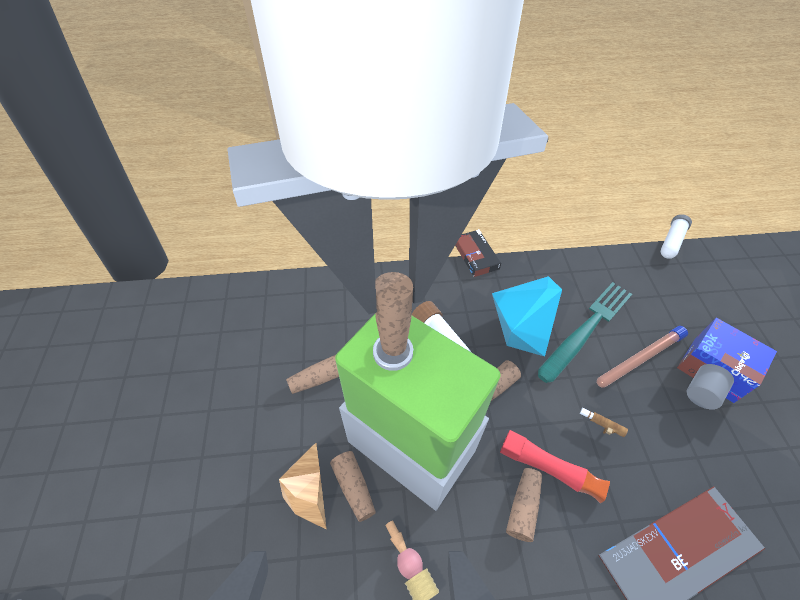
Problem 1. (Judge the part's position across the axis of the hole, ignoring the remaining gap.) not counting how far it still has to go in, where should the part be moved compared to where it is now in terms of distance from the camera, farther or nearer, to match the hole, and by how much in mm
farther, 2 mm

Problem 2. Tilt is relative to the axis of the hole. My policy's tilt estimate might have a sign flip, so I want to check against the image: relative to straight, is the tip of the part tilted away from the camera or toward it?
The tip is tilted toward the camera.
